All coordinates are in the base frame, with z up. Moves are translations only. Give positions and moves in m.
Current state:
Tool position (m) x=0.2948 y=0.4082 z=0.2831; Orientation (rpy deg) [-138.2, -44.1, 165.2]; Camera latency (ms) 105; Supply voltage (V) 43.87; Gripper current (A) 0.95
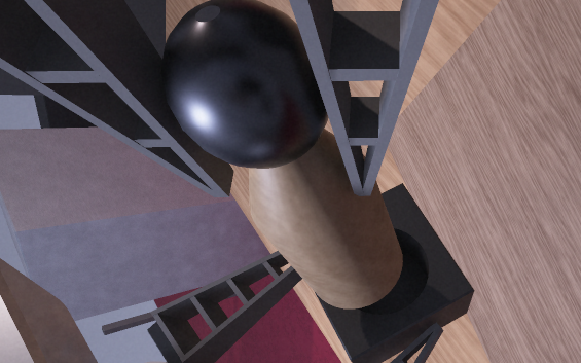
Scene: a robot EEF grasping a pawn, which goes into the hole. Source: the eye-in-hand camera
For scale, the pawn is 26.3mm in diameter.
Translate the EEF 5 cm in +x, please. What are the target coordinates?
x=0.3448 y=0.4082 z=0.2831
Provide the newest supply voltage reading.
43.87 V
